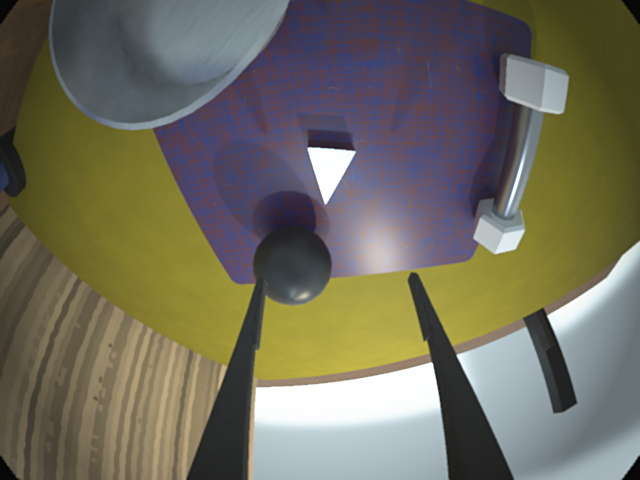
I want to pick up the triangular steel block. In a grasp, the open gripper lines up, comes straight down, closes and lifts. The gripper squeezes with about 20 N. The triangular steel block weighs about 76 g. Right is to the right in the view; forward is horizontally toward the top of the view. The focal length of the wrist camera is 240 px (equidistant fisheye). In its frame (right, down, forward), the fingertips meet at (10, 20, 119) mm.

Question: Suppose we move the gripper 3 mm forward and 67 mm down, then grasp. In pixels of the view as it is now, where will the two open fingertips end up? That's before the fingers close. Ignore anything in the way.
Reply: (278, 199) and (383, 197)

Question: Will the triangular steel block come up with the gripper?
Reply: No.
